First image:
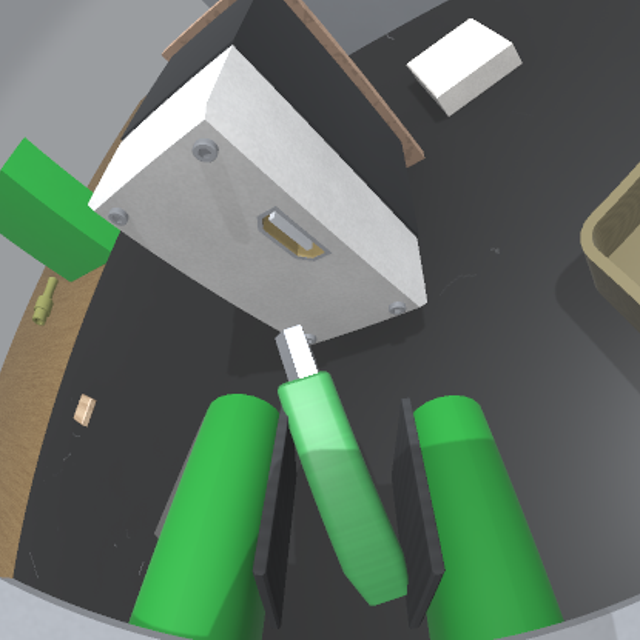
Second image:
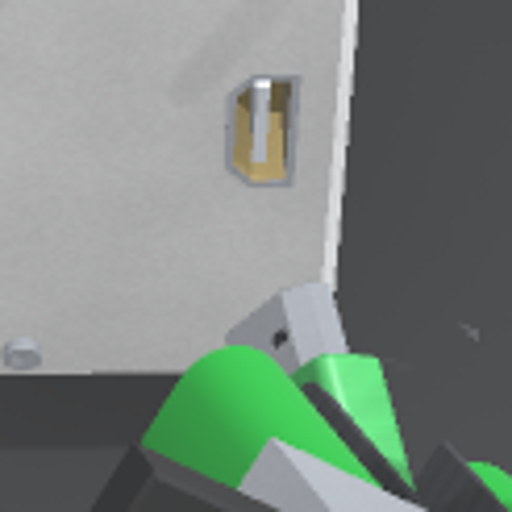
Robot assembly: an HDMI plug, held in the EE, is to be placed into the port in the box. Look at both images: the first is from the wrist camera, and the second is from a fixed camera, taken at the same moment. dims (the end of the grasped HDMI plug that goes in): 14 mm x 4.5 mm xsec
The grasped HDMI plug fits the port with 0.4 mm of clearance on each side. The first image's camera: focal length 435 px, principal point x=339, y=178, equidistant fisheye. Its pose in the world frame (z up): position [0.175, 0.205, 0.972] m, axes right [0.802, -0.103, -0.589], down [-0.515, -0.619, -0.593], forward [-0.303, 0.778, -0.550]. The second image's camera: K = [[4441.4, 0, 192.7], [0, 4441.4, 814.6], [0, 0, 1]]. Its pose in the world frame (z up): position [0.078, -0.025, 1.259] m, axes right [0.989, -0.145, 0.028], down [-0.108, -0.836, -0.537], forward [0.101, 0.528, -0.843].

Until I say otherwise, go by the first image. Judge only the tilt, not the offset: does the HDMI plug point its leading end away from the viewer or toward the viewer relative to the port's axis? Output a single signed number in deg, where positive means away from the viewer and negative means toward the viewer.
-3
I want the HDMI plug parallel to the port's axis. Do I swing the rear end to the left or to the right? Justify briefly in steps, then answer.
Leading end at x=293, y=342
30 mm back along its center line: x=358, y=516
If it were straight, that would be at x=286, y=526
The difference has a component of 72.8 px to the right
At about 7.22 px/mm, that's 72.8 / 7.22 = 10.1 mm
Its rear end leans asin(10.1 / 30) = 20° that way, so its leading end points to the left
Final answer: Left
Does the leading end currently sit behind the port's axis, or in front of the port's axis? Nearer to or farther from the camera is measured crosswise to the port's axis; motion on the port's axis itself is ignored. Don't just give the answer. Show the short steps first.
The first image: leading end at x=293, y=342, port at x=291, y=238
The second image: leading end at x=269, y=313, port at x=261, y=130
Let g be the gap along the axis, d the offset away from the first image's camera, and s the offset to the right in the first image
s ≈ 1.7 mm
In the first image it looks 17.3 mm out along the axis: 0.77 g + 0.64 d - 0.01 s = 17.3
In the second image it looks -0.1 mm across the axis (right is positive): -0.73 d + 0.68 s = -0.1
Solving: g = 21.1 mm, d = 1.7 mm
Final answer: Behind
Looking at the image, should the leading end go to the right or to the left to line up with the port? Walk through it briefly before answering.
Leading end at x=293, y=342, port at x=291, y=238
Gap along the axis ≈ 21.1 mm
Pushed straight in, it lands at x=299, y=244
Its miss has a component of 8.9 px to the right
Scale that way ≈ 5.22 px/mm
Offset = 8.9 / 5.22 = 1.7 mm
Final answer: Left
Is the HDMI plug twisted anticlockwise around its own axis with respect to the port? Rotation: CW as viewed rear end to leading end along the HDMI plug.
No
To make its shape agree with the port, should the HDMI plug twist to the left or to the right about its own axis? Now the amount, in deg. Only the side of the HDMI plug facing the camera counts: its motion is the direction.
Left, 30°
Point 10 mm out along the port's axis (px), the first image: x=287, y=281
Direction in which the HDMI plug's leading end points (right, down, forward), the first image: [-0.34, -0.70, 0.63]
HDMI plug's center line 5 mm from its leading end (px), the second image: x=282, y=359
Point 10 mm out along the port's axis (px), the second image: x=265, y=208
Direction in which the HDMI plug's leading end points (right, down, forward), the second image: [-0.24, -0.93, 0.27]
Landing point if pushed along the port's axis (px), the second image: x=261, y=147
